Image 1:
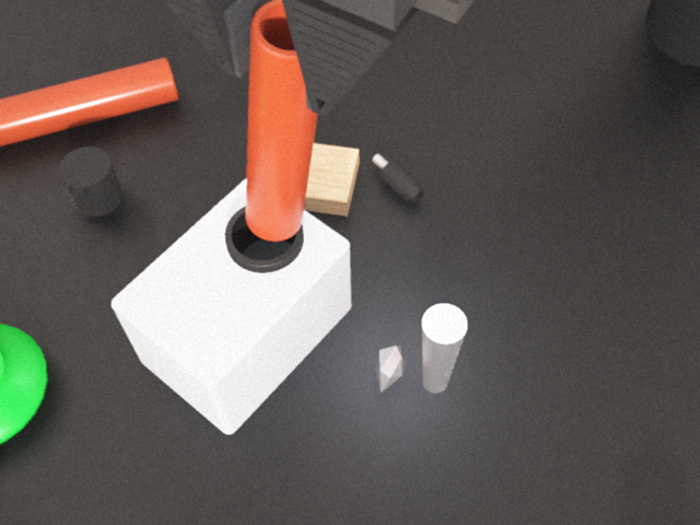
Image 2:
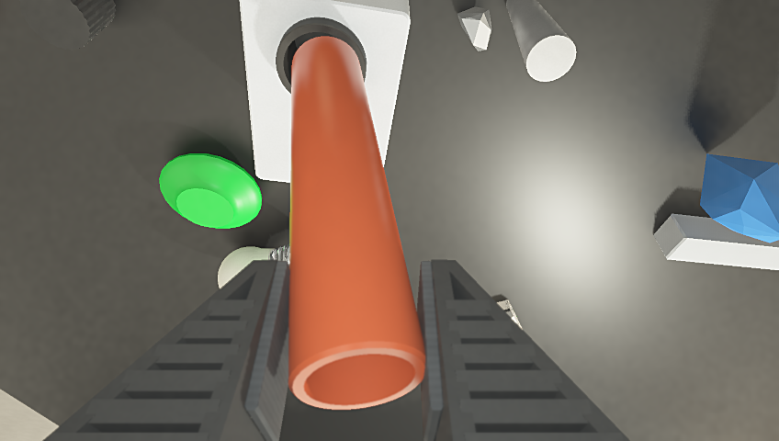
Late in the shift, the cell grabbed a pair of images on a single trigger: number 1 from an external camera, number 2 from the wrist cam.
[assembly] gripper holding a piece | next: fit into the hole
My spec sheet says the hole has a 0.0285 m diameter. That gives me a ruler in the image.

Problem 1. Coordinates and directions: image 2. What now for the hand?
Tilt the piece's tail end 8.1 deg left and 3.4 deg away from the camera, pivoting on its tip. Move the piece 1.9 mm left and 5.4 mm away from the camera. Then guide it straight in.

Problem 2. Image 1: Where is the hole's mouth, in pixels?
[263, 232]

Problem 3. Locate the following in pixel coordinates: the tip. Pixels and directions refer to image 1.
[274, 216]

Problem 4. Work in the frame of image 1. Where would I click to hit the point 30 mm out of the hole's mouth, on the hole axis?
[256, 192]

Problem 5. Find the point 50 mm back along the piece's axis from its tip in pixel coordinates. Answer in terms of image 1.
[280, 149]

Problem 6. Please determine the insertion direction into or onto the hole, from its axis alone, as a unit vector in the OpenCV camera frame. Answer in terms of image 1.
[0.02, 0.52, 0.85]

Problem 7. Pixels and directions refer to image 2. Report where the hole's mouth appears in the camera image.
[321, 69]

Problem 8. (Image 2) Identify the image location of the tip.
[326, 70]

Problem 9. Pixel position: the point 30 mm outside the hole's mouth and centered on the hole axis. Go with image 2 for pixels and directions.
[311, 112]

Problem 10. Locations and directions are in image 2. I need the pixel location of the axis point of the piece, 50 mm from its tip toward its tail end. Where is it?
[335, 153]

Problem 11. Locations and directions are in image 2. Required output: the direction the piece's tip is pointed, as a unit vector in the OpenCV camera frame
[-0.15, -0.70, 0.69]

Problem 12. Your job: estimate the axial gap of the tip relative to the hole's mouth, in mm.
9.7 mm

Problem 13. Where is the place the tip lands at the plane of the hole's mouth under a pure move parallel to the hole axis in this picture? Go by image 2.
[329, 57]

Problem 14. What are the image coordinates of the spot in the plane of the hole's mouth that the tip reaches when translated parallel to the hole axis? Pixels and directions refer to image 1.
[276, 228]

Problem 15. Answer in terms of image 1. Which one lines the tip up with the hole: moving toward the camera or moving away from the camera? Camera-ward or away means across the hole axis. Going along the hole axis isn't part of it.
toward

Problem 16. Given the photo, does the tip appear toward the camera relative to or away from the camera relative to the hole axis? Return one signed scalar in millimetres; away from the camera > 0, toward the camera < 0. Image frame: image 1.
1.1
